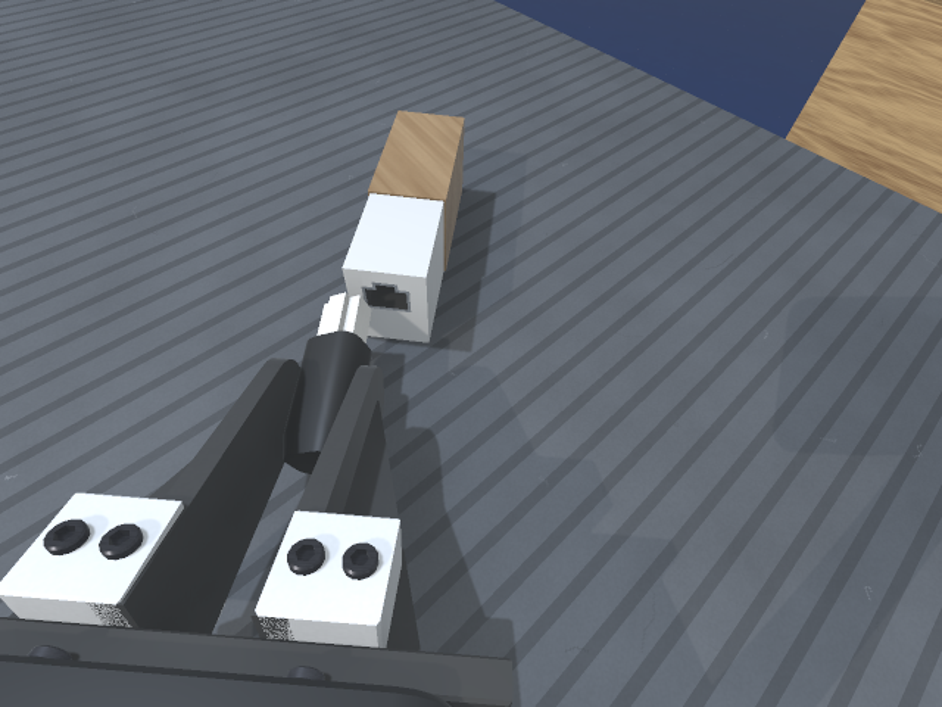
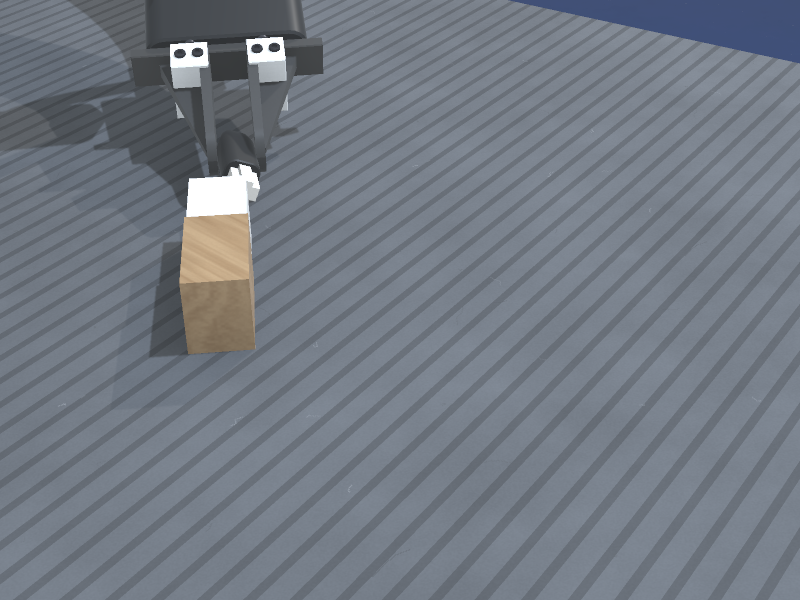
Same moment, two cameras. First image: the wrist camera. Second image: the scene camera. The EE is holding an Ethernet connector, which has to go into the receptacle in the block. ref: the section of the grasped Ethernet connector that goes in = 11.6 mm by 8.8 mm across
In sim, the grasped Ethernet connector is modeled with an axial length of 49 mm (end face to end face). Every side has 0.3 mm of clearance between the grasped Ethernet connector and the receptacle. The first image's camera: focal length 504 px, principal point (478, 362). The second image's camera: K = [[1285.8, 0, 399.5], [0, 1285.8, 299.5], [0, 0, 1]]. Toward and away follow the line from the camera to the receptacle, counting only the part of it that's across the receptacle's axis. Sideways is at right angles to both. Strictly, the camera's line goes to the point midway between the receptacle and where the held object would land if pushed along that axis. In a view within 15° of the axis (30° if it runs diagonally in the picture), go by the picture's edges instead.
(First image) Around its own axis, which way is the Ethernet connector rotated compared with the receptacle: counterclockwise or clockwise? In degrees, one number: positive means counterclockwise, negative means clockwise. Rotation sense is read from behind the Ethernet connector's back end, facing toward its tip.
22
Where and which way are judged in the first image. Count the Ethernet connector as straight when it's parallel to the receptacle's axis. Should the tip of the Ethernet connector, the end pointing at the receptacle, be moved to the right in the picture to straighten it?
Yes
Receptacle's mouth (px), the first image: (386, 299)
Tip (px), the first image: (348, 306)
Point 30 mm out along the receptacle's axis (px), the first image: (362, 383)
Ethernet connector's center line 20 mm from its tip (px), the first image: (336, 362)
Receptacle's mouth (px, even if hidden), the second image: (220, 200)
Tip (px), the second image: (244, 192)
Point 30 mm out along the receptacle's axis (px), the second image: (221, 167)
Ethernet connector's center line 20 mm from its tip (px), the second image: (239, 171)
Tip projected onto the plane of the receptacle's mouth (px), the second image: (244, 197)
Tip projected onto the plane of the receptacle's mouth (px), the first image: (352, 294)
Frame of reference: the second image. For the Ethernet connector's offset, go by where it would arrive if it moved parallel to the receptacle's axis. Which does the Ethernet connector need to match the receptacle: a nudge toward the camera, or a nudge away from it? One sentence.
It needs a nudge away from the camera.
